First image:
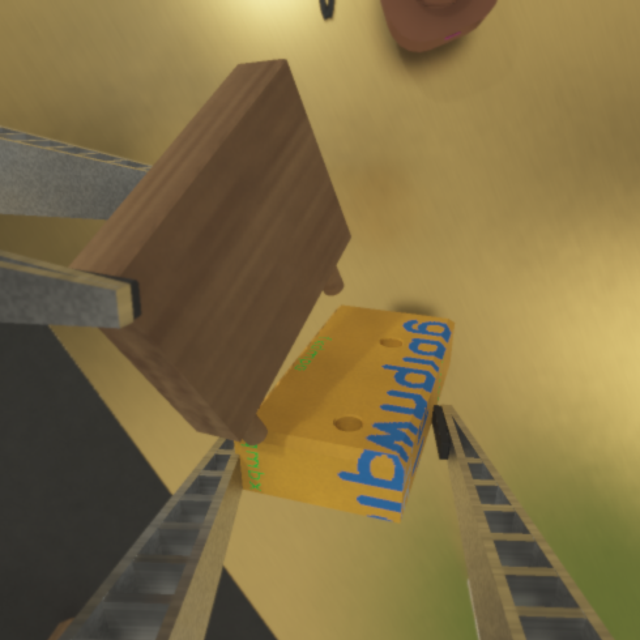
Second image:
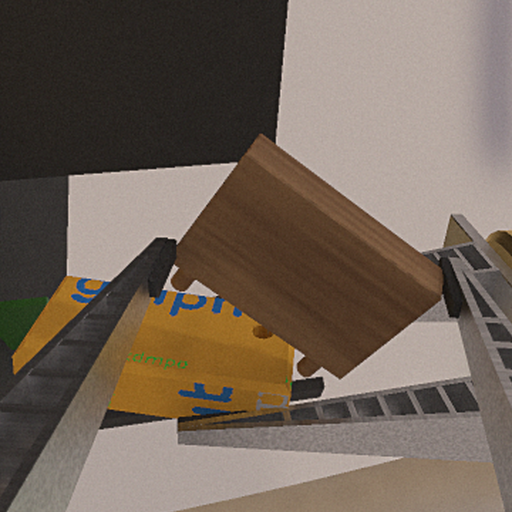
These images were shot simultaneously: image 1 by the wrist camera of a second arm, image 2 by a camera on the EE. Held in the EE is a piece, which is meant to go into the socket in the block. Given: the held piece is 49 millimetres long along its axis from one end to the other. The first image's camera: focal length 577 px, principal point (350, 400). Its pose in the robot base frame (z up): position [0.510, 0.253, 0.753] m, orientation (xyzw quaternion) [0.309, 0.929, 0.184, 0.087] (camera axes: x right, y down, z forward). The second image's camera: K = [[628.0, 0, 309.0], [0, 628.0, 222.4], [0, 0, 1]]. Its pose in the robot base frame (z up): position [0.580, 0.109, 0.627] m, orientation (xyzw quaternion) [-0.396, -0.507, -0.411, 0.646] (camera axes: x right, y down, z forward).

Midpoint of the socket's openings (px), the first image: (372, 377)
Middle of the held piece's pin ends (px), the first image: (298, 357)
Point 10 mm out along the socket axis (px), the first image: (374, 340)
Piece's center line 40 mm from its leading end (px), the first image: (211, 205)
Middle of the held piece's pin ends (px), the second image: (242, 328)
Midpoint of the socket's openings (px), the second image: (193, 320)
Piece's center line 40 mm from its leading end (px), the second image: (328, 239)
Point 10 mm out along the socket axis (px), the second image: (195, 293)
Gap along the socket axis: 10.8 mm
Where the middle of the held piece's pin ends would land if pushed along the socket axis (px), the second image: (237, 358)
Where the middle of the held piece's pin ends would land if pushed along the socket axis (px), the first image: (300, 399)

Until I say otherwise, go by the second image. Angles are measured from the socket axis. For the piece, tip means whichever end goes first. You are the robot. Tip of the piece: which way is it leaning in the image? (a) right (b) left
b

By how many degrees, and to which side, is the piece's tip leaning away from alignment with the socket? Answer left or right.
24 degrees, left

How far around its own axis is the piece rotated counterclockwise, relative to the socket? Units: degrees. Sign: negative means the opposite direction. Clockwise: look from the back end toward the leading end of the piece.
-9

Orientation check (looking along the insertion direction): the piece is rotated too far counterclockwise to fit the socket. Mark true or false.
False

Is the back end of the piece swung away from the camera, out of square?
No

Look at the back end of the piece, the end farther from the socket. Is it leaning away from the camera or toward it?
Toward it

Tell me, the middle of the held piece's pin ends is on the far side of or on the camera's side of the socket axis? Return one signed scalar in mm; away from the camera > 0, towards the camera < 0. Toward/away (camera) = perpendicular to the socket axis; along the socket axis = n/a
-14.5

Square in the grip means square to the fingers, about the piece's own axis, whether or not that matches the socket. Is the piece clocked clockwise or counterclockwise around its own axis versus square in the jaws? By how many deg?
Clockwise, 14°

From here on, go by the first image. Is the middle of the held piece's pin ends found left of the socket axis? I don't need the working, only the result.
Yes

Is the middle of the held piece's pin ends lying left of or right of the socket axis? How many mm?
Left, 17.0 mm
